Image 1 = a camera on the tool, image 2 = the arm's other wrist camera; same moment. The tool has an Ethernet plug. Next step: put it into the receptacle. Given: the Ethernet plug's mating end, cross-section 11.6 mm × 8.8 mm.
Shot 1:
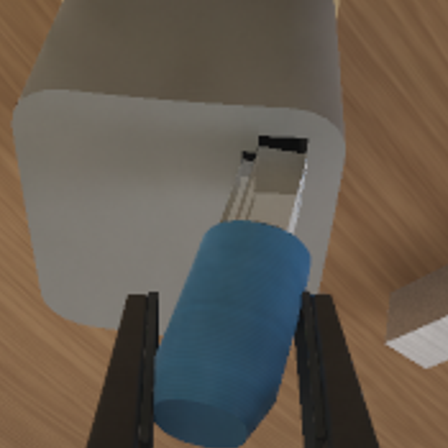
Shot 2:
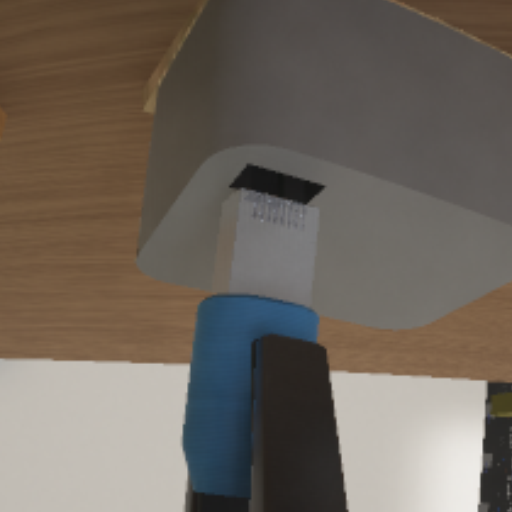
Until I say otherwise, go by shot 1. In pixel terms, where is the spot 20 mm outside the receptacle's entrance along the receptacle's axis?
(276,276)
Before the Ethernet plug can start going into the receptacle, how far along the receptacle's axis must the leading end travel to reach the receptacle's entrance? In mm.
3 mm
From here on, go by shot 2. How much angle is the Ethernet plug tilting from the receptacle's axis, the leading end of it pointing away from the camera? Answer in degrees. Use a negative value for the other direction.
-9
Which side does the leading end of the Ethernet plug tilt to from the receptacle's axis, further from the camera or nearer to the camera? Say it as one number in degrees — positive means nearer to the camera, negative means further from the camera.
9
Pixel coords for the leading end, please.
(271,203)
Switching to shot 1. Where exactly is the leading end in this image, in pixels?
(280,178)
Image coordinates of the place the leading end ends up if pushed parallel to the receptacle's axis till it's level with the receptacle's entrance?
(281,162)
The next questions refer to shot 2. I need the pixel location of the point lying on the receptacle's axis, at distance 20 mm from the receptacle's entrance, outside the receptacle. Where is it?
(272,317)
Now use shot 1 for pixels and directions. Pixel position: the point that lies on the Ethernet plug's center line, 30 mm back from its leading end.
(224,354)
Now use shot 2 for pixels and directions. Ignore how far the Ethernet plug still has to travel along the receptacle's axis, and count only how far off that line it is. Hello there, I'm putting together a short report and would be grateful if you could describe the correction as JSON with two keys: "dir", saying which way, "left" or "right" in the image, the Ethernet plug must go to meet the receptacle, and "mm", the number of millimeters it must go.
{"dir": "right", "mm": 1}
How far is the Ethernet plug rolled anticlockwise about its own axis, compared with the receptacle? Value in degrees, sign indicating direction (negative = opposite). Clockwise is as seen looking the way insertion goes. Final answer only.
0
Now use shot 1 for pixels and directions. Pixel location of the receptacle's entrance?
(280,166)
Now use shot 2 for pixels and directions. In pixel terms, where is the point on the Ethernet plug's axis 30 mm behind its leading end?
(246,420)
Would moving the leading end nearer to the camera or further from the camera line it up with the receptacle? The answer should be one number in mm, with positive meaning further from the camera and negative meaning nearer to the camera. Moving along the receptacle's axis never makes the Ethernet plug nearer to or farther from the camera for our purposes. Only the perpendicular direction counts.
0
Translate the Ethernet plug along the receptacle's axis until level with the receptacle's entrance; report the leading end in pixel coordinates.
(272,184)
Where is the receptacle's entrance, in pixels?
(277,186)
